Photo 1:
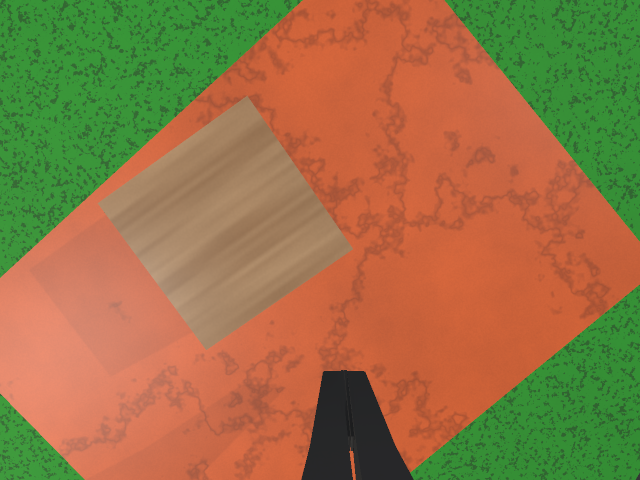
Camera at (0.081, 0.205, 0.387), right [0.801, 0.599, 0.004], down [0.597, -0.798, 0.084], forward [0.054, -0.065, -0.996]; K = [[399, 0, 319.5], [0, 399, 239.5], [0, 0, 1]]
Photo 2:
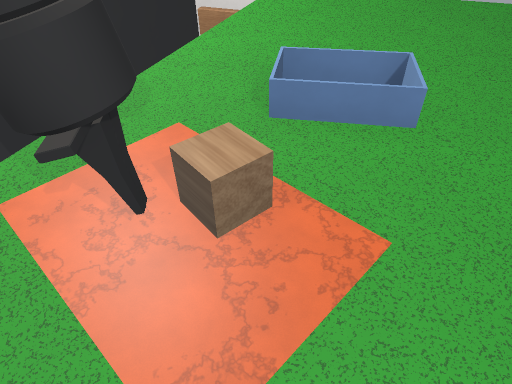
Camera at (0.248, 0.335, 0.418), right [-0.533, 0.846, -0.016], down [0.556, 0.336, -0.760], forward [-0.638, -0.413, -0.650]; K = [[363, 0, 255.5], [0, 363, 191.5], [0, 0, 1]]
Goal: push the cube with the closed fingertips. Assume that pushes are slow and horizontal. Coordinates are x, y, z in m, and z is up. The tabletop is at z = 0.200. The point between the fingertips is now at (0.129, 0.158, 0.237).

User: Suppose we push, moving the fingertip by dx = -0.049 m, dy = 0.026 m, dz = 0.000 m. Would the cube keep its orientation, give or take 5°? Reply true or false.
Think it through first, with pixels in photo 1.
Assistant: The push goes from (343, 375) to (282, 247).
In photo 1, it goes mostly up.
The center of mass is at (243, 222). Projected to the push's height, it's at (239, 223).
The push's line passes right of the center of mass.
Pushing up, right of the center of mass, turns it counterclockwise.
Answer: false

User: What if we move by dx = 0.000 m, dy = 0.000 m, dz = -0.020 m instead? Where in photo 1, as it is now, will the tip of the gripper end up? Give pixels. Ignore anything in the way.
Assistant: (341, 357)

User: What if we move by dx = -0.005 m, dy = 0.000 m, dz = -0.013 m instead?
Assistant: (332, 356)

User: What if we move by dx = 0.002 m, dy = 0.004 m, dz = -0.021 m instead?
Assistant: (349, 350)
